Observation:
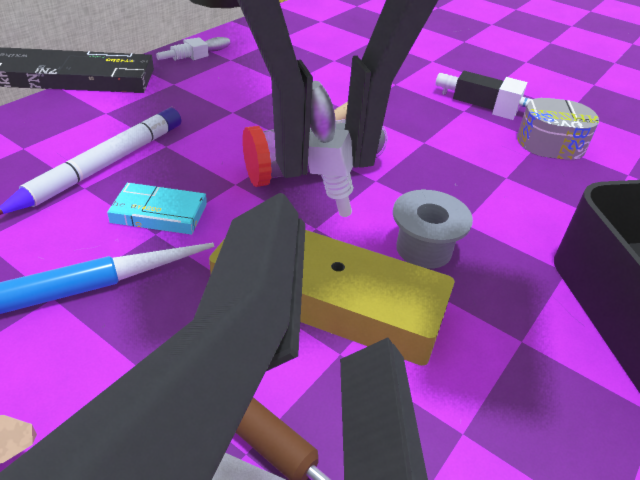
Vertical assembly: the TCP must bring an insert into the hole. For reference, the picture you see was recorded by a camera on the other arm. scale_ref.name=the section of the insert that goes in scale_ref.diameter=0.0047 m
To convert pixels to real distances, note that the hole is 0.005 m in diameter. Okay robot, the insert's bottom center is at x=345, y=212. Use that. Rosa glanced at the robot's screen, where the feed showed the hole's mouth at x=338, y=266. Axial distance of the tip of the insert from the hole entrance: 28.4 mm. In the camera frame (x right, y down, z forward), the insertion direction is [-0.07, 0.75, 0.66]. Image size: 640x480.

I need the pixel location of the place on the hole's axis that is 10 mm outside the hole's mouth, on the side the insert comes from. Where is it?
x=340, y=248
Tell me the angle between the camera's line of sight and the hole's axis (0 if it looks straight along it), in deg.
46
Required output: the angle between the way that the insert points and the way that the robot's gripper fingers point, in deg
17
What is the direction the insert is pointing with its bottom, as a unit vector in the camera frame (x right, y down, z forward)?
[0.21, 0.67, 0.71]
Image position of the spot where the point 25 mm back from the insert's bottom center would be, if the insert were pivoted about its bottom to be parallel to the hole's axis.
x=352, y=154
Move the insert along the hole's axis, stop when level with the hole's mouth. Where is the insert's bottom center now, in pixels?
x=338, y=268
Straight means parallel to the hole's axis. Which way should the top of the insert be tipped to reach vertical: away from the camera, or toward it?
away
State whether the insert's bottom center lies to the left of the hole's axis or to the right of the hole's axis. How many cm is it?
0.04 cm right
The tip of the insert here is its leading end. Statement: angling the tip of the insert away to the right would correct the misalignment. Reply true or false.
false
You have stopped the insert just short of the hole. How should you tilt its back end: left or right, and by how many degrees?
Right, 15°
